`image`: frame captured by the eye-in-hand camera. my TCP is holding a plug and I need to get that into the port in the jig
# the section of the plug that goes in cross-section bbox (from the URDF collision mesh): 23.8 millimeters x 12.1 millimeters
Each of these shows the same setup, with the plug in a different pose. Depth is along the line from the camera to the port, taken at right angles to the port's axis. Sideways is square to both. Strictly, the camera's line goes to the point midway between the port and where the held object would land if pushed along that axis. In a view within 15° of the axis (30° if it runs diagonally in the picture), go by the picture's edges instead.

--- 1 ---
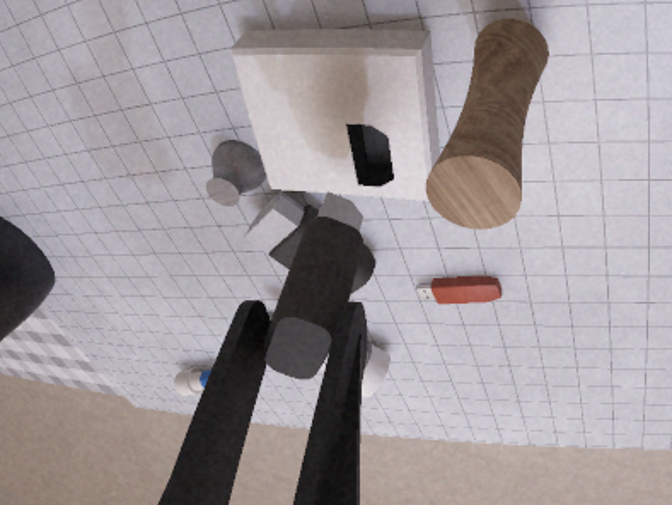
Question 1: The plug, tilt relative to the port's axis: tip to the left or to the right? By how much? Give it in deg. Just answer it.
left, 3.6 degrees
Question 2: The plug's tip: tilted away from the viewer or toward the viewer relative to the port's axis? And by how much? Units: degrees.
away, 10.1 degrees
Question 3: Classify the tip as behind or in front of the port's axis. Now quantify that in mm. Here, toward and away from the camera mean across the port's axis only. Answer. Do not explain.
behind, 5.0 mm
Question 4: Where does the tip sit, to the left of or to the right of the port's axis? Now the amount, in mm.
left, 1.3 mm

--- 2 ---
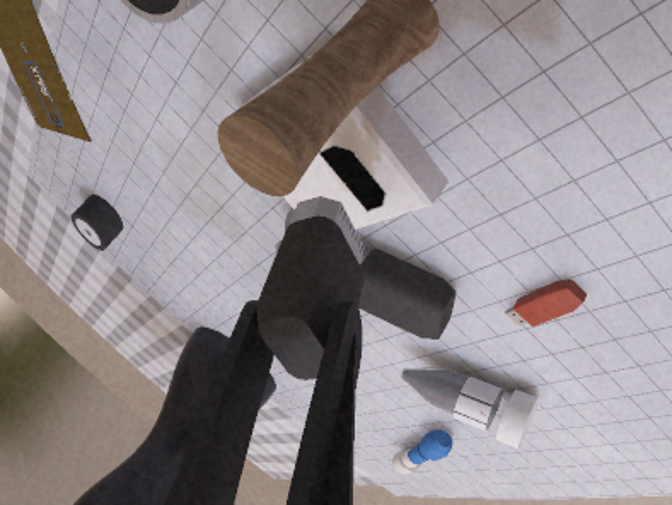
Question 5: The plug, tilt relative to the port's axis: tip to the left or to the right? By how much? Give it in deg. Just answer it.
left, 12.4 degrees
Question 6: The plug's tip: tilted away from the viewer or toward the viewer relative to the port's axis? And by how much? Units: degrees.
away, 20.1 degrees
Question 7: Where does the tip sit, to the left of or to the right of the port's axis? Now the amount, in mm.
right, 4.8 mm

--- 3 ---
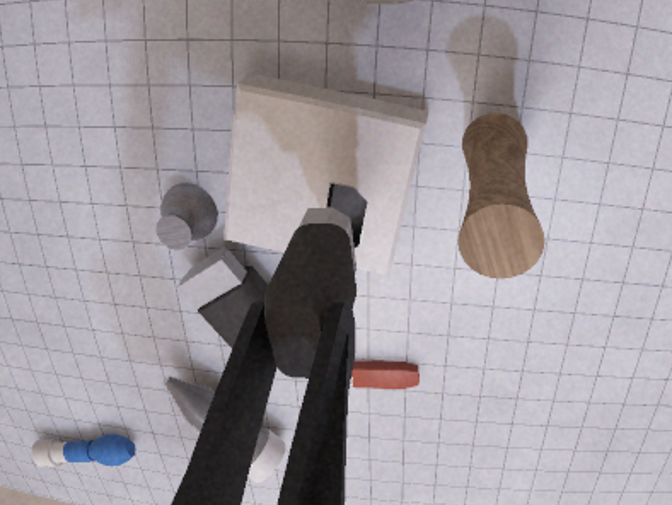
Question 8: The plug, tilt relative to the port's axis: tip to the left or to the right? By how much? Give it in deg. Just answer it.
right, 0.9 degrees
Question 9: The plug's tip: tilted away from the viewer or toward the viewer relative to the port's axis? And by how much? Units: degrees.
away, 0.6 degrees
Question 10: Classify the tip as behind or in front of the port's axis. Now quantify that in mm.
in front, 4.3 mm

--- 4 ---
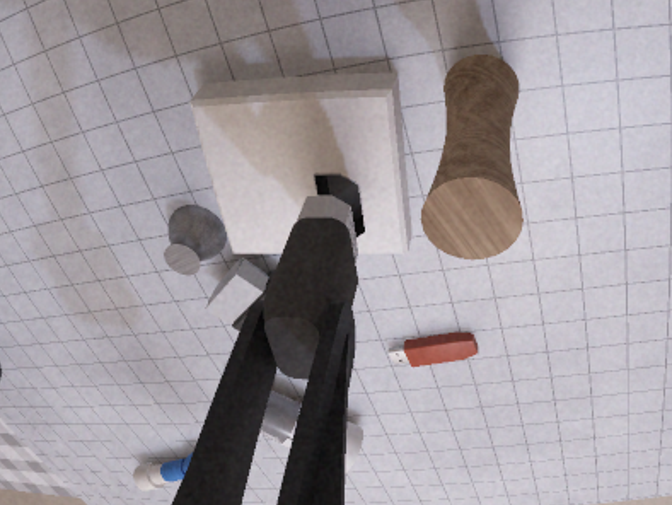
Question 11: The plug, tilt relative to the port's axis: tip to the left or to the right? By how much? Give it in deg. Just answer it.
0.0 degrees
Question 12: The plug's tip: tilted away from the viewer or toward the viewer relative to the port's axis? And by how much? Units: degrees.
0.0 degrees
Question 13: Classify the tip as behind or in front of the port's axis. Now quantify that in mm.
0.0 mm
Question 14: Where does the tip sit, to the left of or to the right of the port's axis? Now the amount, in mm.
0.0 mm

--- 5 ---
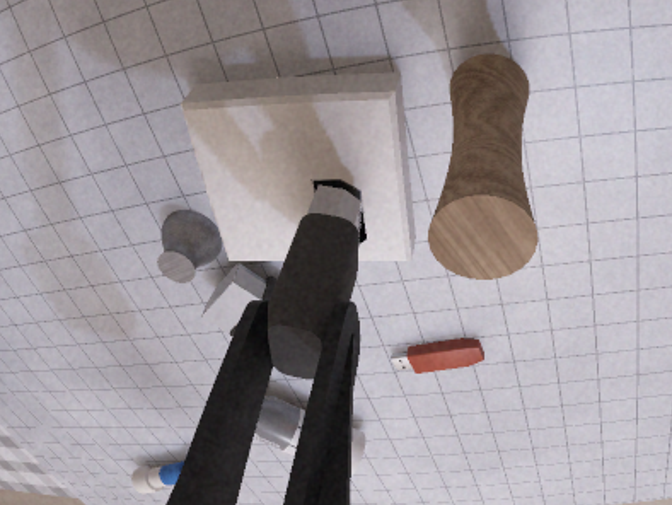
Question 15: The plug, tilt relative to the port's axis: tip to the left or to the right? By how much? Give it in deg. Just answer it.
right, 1.4 degrees
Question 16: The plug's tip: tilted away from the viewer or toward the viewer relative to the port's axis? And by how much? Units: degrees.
toward, 6.1 degrees
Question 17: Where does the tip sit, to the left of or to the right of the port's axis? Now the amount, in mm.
left, 0.2 mm
